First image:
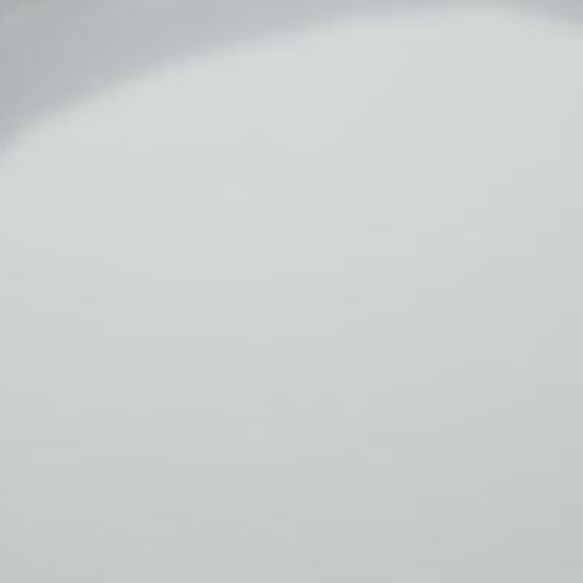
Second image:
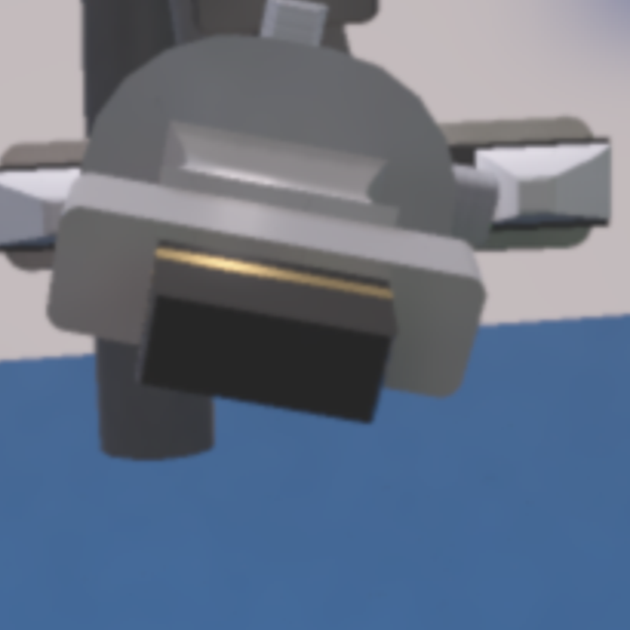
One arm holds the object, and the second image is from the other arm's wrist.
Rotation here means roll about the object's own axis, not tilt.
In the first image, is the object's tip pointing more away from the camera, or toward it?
away
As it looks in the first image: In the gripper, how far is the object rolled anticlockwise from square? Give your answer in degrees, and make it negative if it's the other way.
13.5
